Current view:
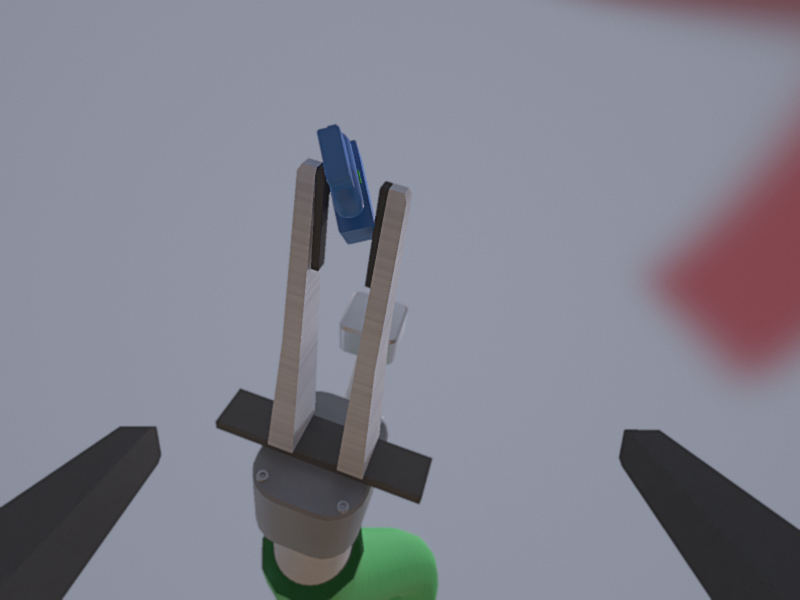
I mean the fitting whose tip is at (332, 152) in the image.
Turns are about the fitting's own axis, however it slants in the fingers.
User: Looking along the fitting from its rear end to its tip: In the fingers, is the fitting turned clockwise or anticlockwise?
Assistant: Clockwise

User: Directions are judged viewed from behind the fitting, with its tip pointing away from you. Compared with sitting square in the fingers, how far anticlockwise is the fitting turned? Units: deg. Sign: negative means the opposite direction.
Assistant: -31
